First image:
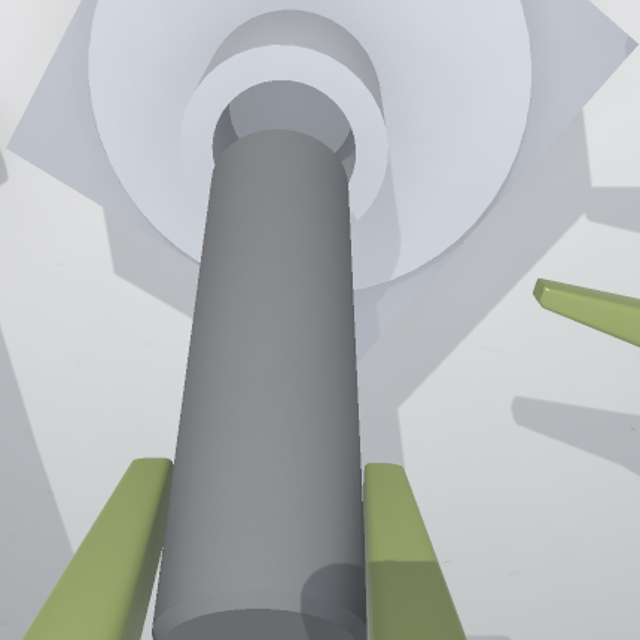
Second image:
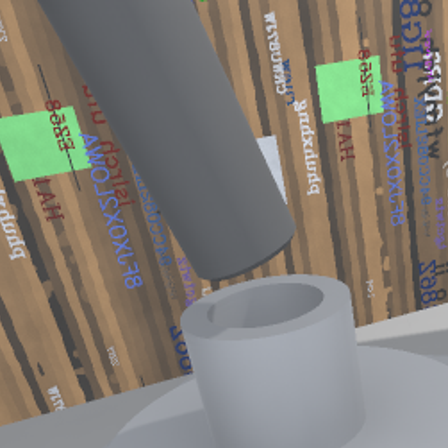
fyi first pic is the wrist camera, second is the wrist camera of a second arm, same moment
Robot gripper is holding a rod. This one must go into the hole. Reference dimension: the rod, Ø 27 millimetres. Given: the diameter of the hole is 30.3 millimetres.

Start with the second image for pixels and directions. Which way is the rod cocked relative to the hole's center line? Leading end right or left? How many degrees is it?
right, 16°
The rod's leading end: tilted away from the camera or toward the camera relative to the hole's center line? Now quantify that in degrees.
away, 2°
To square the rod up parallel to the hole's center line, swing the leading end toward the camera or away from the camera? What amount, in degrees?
toward, 2°
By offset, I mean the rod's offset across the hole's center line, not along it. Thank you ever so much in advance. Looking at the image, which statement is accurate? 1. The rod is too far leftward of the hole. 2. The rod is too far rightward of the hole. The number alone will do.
1
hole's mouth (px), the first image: (284, 153)
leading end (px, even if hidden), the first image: (280, 183)
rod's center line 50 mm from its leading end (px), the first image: (272, 378)
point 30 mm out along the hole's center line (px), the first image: (274, 210)
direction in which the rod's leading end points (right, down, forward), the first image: [-0.02, -0.75, 0.66]
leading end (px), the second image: (248, 254)
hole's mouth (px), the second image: (265, 304)
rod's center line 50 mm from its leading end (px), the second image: (133, 33)
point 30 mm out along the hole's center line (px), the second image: (240, 181)
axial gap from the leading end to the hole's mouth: 13.1 mm
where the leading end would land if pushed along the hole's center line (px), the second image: (259, 305)
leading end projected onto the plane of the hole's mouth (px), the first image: (284, 160)
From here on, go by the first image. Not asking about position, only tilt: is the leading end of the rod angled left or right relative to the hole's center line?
left
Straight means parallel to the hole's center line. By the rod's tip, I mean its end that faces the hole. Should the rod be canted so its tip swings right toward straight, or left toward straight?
Right
